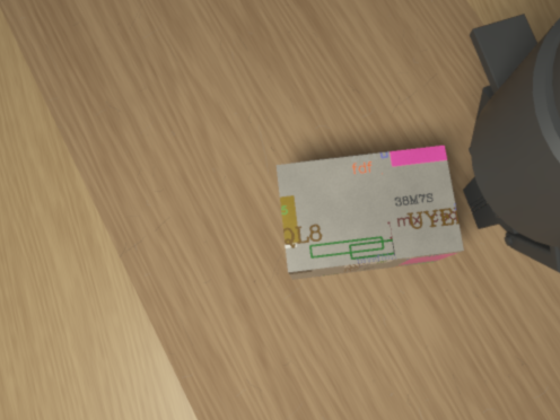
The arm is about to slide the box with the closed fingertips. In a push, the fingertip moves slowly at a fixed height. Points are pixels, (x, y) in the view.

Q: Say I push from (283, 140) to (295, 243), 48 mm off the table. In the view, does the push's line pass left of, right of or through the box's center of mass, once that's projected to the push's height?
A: Left of it

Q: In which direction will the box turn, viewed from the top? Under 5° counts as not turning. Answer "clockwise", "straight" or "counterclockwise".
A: counterclockwise
